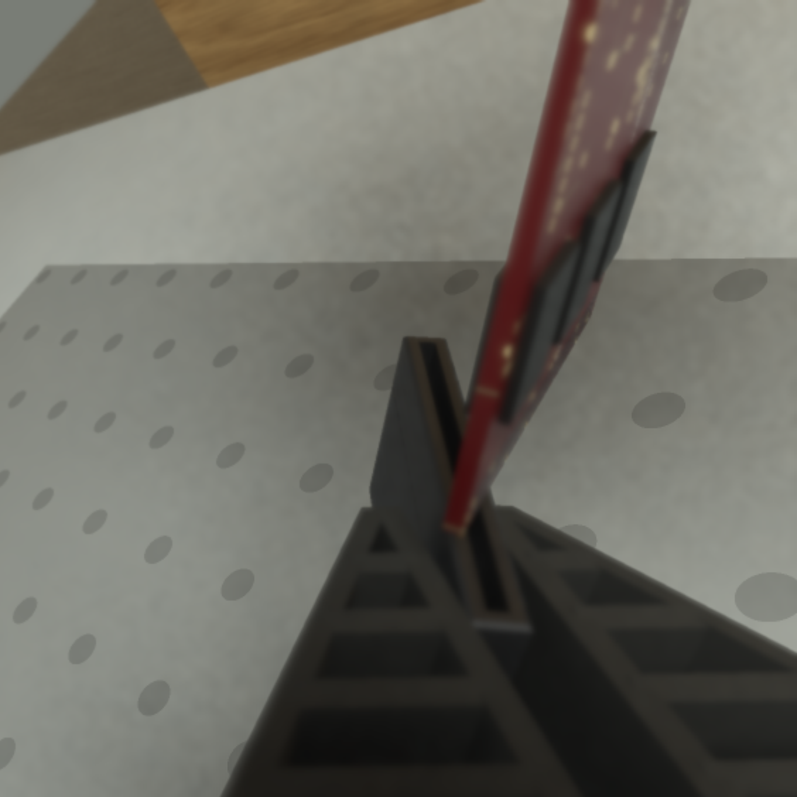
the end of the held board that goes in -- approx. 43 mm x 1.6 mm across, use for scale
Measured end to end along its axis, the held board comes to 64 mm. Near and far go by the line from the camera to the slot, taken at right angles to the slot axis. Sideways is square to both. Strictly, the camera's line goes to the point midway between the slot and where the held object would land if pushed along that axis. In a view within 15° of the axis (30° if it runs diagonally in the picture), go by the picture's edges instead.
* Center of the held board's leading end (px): x=526, y=409
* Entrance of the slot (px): x=456, y=452
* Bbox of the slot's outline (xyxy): [418, 341, 510, 613]
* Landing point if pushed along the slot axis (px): x=515, y=442
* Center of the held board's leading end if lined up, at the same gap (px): x=466, y=419
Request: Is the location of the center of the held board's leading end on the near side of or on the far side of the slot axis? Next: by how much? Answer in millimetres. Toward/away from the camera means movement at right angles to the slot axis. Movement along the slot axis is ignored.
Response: Far side, 4 mm
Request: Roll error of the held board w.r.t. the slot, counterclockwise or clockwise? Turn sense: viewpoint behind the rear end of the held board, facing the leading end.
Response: Clockwise
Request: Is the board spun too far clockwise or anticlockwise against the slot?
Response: clockwise
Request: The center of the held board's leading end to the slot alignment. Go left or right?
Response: Left
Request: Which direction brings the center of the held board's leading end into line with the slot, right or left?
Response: Left
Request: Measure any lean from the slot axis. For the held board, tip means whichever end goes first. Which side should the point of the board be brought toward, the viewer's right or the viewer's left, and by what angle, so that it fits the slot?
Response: The viewer's left, 2°
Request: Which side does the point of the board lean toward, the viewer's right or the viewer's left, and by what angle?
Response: The viewer's right, 2°
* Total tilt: 2 deg
